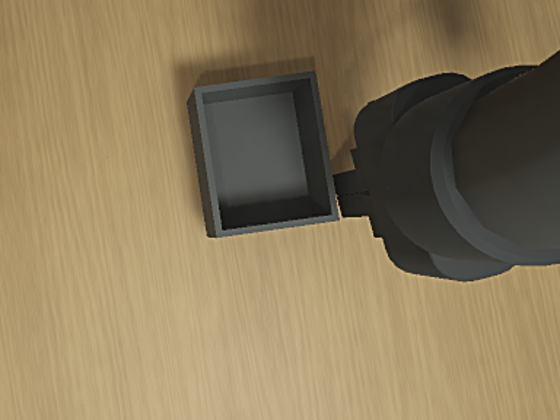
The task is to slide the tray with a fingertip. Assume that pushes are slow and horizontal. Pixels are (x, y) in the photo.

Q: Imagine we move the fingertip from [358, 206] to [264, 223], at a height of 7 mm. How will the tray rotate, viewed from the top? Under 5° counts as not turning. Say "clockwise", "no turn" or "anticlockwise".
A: clockwise
